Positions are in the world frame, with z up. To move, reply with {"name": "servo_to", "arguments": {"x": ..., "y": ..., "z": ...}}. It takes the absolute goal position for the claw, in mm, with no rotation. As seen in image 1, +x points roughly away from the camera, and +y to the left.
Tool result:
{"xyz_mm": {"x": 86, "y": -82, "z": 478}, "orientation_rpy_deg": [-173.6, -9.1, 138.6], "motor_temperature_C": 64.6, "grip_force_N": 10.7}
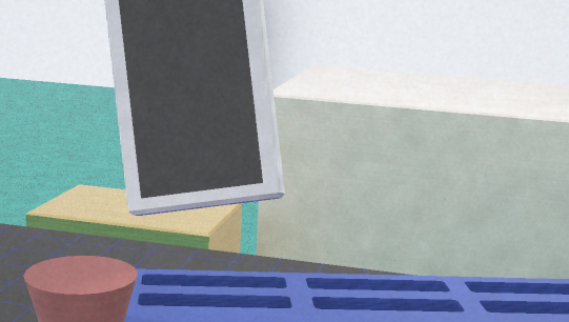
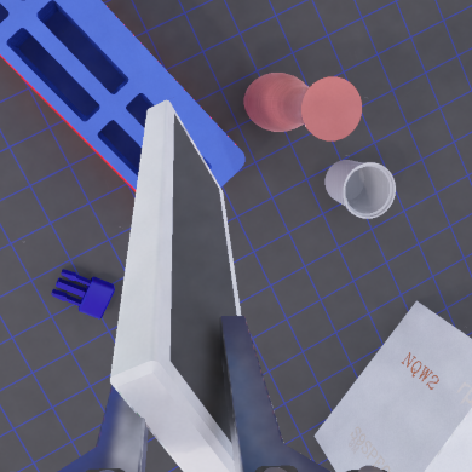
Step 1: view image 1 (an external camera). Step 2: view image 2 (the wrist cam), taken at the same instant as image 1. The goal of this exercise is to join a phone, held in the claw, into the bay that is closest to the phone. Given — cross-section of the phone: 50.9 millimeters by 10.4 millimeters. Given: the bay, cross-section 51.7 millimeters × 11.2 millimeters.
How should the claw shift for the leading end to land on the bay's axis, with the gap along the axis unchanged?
{"name": "servo_to", "arguments": {"x": 86, "y": -86, "z": 478}}
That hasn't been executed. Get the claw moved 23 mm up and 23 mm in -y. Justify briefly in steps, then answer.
Now at {"x": 86, "y": -82, "z": 478}
Move by {"x": 0, "y": -23, "z": 23}
x: 86 + 0 = 86
y: -82 - 23 = -105
z: 478 + 23 = 501
Final answer: {"name": "servo_to", "arguments": {"x": 86, "y": -105, "z": 501}}
